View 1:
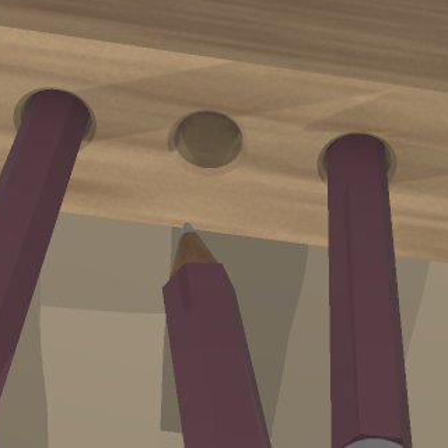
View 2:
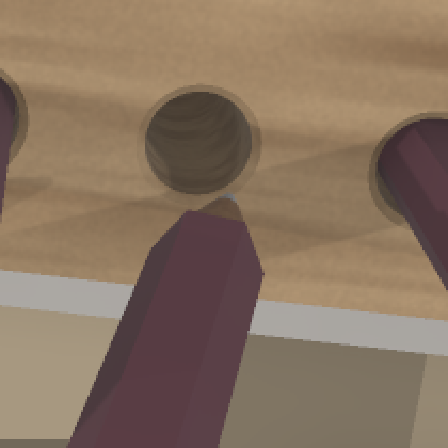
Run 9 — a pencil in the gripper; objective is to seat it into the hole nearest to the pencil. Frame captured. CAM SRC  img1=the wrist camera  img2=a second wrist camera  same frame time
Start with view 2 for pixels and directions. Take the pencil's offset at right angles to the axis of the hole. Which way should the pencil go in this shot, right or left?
It should go left.
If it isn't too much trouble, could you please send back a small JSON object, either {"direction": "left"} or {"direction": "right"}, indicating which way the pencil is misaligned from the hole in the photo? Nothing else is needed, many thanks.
{"direction": "right"}
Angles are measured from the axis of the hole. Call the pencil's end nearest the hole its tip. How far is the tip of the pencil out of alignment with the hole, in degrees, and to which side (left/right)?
13 degrees, right
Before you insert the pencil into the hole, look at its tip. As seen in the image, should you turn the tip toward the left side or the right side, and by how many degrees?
The left side, 13 degrees
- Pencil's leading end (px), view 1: (186, 225)
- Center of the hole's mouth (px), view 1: (208, 143)
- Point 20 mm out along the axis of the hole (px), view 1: (196, 226)
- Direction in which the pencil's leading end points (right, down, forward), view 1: [-0.22, -0.46, 0.86]
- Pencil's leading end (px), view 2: (228, 197)
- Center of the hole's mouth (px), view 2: (198, 146)
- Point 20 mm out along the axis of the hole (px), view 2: (214, 207)
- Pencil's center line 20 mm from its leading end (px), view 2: (197, 290)
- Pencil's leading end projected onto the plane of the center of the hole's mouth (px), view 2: (212, 140)
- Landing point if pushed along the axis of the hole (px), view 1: (199, 146)
